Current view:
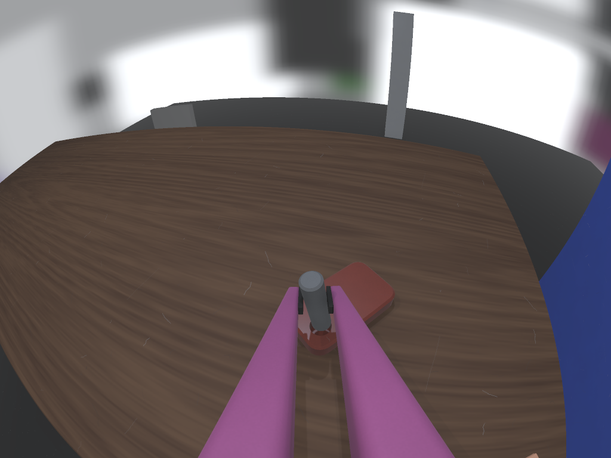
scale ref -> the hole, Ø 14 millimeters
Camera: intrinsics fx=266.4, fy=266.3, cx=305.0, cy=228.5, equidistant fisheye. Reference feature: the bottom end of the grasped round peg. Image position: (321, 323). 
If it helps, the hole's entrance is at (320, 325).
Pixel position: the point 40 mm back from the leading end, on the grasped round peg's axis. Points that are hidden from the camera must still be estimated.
(313, 289)

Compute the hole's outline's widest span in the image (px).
22 px

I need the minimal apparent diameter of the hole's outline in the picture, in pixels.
19 px

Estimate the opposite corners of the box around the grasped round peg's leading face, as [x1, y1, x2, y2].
[313, 316, 329, 330]

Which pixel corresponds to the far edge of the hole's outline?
(320, 316)

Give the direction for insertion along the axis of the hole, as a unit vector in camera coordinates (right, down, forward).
[0.03, 0.75, 0.66]

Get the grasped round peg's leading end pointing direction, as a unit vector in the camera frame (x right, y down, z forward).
[0.16, 0.71, 0.69]

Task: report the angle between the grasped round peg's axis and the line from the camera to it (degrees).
26°

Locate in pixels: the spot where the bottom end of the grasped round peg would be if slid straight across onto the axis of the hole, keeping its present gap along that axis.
(320, 324)

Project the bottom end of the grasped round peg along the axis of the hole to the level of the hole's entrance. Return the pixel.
(321, 324)

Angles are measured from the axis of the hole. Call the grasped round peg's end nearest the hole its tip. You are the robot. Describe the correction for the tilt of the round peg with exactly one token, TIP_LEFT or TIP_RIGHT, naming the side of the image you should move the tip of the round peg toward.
TIP_LEFT

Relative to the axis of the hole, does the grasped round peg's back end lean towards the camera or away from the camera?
towards
